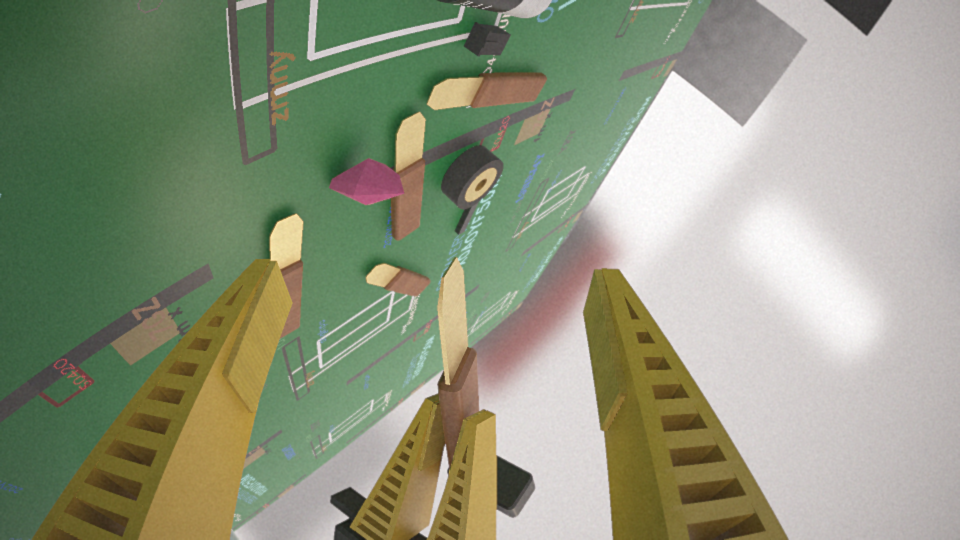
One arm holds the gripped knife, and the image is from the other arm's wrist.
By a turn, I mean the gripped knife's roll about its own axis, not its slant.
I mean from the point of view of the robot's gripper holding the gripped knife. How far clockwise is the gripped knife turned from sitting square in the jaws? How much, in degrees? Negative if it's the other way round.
18
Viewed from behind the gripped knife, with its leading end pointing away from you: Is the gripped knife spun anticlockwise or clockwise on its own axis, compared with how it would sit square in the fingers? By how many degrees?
clockwise, 18 degrees
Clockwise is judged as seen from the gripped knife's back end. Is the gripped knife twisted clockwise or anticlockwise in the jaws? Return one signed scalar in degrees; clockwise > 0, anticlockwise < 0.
18
